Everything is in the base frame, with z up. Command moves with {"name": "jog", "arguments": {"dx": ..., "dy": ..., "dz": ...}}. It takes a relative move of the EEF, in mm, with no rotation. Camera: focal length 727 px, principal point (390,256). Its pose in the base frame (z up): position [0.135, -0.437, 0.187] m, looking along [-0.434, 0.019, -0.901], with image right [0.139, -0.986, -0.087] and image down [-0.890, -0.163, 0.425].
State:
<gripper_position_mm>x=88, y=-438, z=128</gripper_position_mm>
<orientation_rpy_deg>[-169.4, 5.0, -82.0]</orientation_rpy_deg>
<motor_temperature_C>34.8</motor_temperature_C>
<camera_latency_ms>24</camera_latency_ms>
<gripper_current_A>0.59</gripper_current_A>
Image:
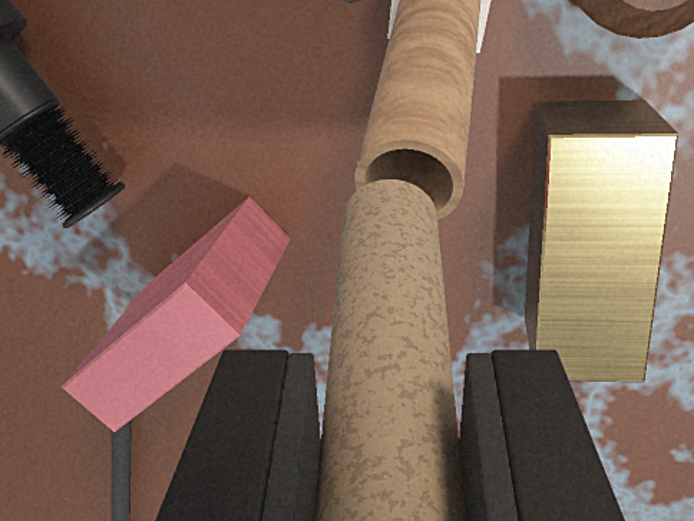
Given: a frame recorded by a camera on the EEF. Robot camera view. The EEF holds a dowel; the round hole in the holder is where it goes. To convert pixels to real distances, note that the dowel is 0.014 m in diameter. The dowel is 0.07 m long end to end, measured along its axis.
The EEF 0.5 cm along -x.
{"name": "jog", "arguments": {"dx": -5, "dy": 0, "dz": 0}}
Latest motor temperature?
34.8 C
